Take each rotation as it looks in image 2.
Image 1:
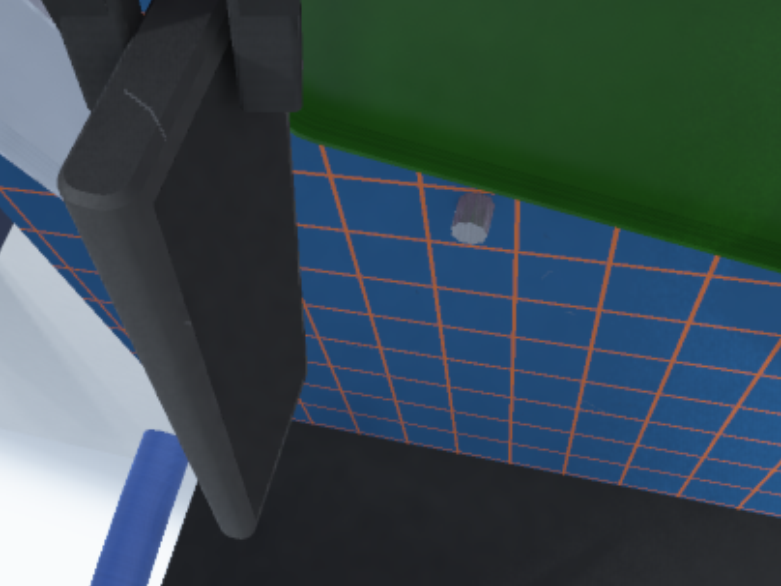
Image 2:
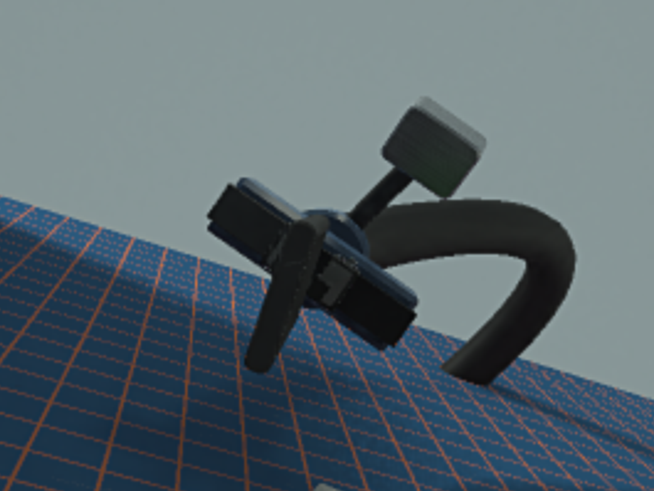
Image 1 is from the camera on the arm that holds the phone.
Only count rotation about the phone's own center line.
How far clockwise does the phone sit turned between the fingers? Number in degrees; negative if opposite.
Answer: -16.0
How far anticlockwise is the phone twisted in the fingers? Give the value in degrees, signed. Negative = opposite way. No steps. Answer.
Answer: 16.0
